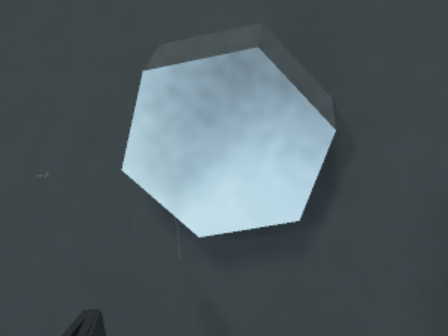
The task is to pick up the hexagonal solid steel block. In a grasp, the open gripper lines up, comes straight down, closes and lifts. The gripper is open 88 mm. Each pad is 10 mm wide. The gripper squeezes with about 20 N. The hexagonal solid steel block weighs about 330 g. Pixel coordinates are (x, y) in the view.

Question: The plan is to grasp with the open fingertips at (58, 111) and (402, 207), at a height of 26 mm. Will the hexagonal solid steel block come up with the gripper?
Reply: No.
